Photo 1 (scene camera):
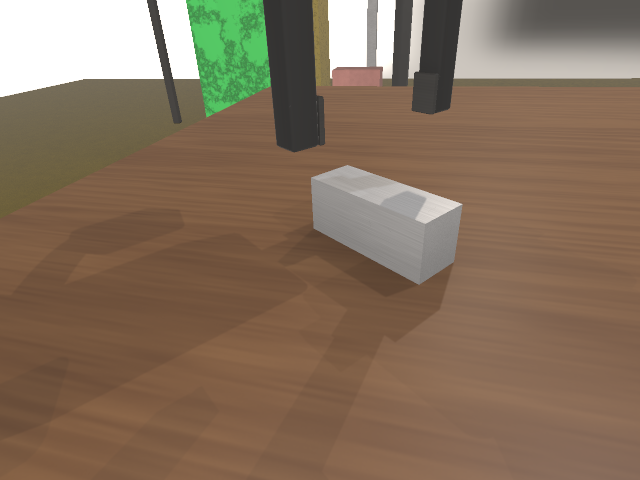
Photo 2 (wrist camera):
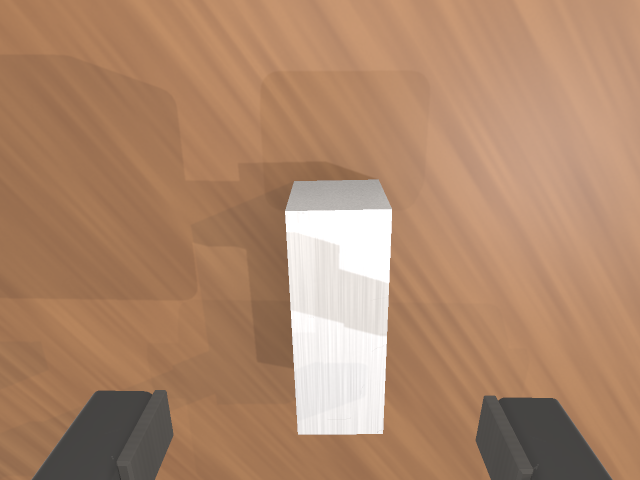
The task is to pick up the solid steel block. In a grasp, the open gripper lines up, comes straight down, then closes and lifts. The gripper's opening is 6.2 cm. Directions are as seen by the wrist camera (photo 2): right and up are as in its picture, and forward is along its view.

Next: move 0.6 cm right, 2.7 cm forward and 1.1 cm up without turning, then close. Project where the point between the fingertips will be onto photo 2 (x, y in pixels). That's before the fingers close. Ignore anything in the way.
[345, 332]

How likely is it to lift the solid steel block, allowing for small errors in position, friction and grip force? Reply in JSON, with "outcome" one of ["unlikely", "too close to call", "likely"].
{"outcome": "too close to call"}

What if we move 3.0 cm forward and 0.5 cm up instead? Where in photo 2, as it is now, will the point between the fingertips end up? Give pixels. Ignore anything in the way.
[323, 349]

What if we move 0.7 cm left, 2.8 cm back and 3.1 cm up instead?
[271, 271]
